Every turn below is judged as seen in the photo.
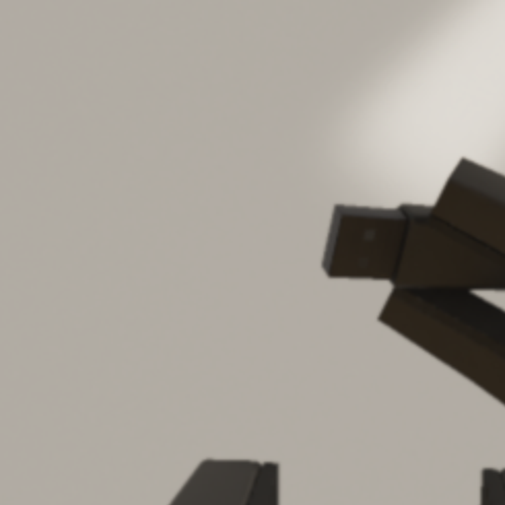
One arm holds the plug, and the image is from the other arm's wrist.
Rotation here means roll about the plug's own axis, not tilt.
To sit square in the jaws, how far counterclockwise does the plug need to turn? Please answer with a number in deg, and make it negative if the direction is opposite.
-19
